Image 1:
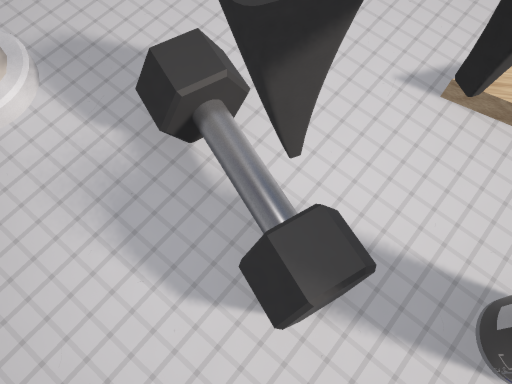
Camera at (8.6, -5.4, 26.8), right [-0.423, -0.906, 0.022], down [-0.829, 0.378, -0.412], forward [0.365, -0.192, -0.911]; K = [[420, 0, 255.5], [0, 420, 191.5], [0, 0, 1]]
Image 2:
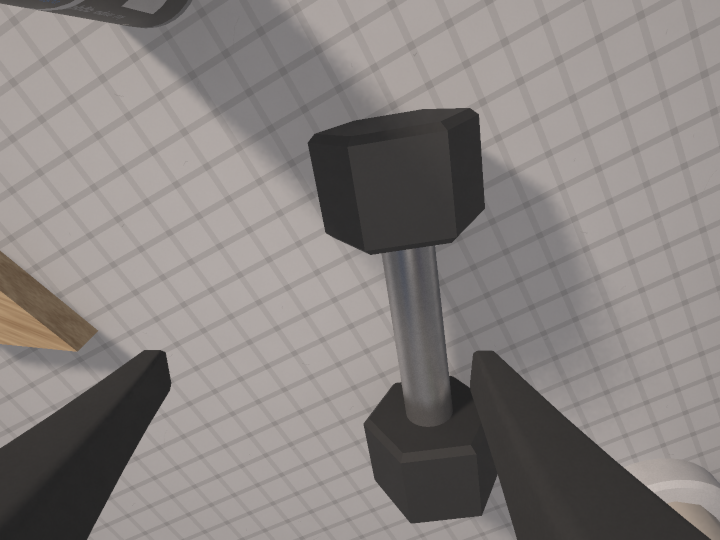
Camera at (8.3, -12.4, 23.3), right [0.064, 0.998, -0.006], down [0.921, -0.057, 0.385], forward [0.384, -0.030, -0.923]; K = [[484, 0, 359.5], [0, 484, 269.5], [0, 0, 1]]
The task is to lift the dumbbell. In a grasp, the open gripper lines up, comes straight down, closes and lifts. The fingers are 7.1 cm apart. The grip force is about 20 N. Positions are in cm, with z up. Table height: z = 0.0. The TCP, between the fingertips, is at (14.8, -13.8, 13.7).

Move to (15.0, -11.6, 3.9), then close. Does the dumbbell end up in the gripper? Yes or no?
No

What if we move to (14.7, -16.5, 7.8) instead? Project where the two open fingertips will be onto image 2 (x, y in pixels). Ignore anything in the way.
(152, 274) and (356, 274)

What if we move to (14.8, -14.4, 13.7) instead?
(144, 371) and (446, 372)

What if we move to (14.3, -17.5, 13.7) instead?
(6, 360) and (310, 361)

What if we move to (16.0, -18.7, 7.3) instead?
(111, 304) and (302, 304)
